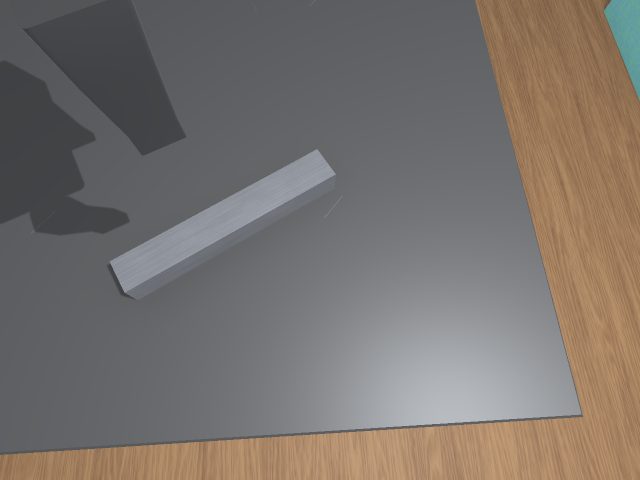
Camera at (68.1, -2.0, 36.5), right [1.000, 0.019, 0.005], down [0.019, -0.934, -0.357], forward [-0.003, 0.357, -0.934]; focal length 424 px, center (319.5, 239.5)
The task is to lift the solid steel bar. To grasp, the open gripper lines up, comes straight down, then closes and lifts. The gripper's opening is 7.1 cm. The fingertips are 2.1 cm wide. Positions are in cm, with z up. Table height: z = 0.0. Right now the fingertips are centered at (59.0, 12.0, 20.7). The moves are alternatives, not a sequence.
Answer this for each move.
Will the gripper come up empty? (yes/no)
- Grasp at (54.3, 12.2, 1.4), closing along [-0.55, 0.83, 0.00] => yes
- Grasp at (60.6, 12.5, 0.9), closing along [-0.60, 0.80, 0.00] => no
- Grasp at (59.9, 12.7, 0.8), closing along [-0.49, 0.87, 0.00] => no
